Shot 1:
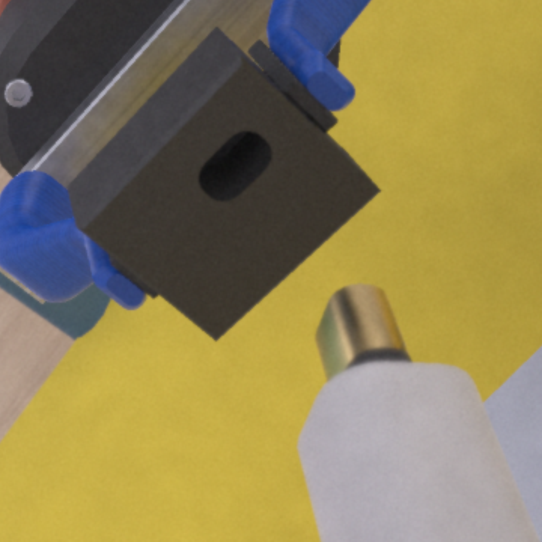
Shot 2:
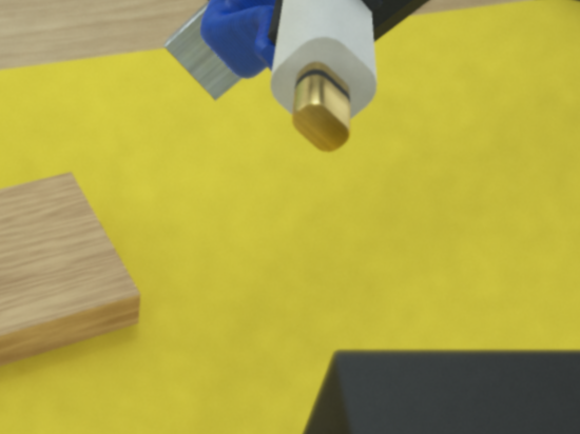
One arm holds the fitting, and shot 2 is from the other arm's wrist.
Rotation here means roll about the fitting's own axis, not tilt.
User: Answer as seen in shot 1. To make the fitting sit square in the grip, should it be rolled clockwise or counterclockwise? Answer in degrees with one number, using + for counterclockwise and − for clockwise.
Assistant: +5
